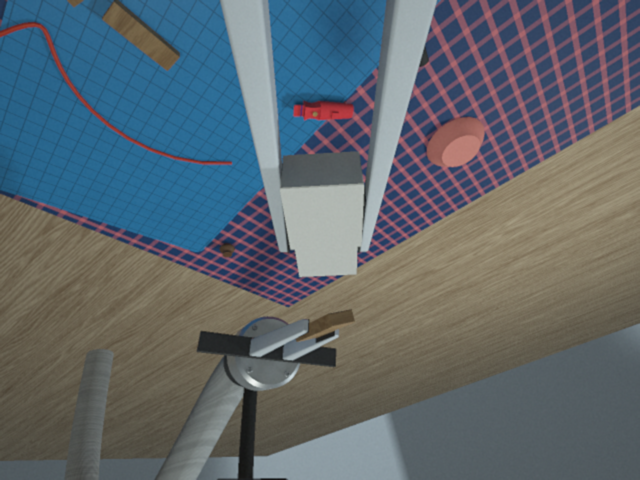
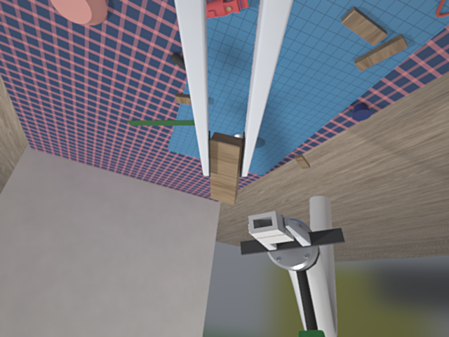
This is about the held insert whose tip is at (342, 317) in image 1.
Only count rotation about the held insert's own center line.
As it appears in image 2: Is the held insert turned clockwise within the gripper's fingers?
yes
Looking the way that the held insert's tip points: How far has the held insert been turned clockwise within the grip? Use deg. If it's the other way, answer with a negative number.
18
